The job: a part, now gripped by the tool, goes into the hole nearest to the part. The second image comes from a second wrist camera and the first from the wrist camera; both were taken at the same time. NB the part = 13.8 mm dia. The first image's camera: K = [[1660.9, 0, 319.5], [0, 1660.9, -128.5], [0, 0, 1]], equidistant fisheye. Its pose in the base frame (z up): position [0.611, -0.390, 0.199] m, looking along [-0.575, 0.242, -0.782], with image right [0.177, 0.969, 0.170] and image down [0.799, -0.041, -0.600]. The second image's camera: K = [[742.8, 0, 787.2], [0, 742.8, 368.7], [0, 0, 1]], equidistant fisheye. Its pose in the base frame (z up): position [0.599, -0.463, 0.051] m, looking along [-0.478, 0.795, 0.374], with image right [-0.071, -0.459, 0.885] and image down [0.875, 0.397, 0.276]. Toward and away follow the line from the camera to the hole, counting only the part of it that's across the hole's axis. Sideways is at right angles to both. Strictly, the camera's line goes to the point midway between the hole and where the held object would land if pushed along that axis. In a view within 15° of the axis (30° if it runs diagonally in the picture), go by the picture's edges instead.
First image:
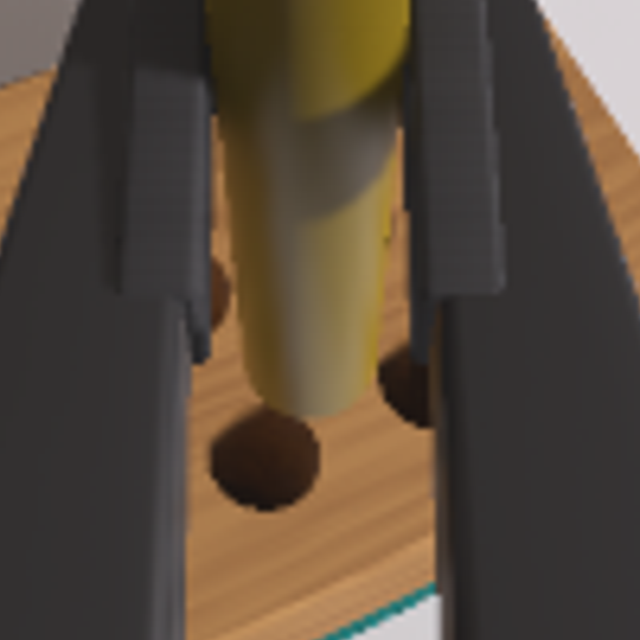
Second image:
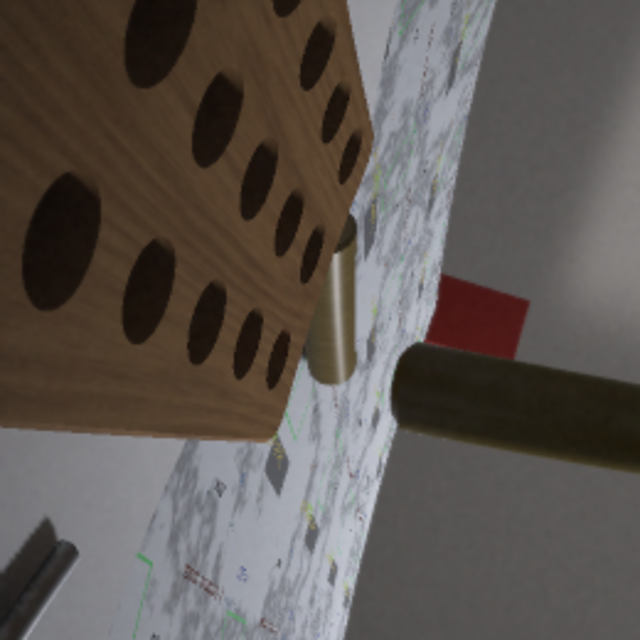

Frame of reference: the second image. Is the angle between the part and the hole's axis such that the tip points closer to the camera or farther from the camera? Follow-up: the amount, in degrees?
8° farther

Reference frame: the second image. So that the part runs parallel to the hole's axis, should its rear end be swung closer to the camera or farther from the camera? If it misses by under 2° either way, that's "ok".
farther

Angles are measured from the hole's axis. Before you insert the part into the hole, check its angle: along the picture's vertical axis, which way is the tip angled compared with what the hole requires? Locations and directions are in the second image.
Down

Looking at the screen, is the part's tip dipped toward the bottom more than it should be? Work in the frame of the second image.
Yes
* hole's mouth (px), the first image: (264, 456)
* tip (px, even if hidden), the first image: (309, 361)
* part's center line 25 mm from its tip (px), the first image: (309, 265)
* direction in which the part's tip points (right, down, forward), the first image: [0.00, 0.61, 0.79]
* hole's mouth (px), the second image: (207, 322)
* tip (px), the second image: (399, 383)
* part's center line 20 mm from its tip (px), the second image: (523, 408)
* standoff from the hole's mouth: 34.1 mm
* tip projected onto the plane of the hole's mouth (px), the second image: (207, 322)
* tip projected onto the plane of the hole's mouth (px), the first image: (263, 457)
